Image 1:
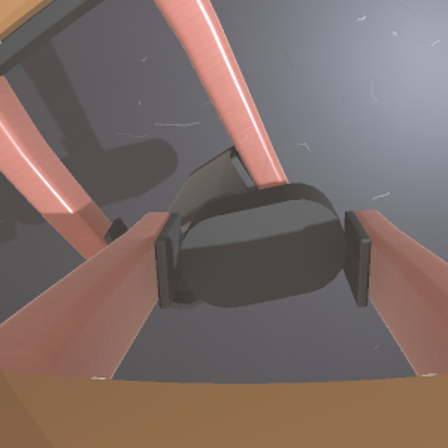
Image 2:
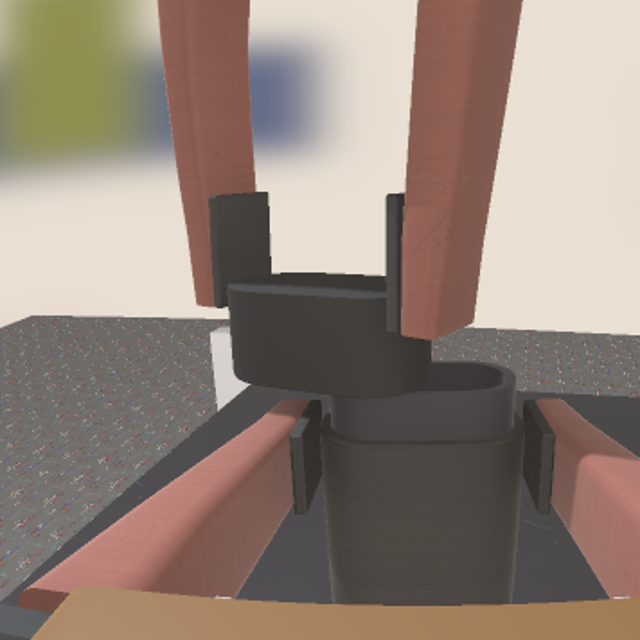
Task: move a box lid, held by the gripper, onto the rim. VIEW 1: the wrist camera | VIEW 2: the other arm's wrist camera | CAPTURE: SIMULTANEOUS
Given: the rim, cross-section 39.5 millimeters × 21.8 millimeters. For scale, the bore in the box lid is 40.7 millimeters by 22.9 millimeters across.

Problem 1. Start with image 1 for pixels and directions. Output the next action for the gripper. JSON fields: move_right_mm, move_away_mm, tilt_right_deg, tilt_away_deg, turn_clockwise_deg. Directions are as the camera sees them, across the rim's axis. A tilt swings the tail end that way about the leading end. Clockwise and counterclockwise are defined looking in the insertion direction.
{"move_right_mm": -15.9, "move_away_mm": 11.9, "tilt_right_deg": 0, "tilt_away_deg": 0, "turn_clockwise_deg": -20}
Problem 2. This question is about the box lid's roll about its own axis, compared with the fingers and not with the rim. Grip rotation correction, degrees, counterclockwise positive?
-12°
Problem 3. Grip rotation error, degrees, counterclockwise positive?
+12°
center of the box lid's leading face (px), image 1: (262, 232)
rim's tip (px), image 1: (204, 261)
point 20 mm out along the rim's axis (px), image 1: (196, 288)
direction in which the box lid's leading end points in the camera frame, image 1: [-0.01, -0.21, 0.98]
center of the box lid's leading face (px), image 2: (329, 373)
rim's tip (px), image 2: (422, 375)
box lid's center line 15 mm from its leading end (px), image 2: (327, 304)
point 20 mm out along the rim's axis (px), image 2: (422, 282)
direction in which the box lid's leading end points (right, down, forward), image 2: [0.00, 0.96, 0.29]
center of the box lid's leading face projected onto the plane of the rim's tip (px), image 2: (329, 373)
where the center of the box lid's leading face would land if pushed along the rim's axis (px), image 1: (262, 232)
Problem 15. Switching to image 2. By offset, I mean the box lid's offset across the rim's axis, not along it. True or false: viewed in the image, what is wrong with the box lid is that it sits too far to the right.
False
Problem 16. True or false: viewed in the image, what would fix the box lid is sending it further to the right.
True
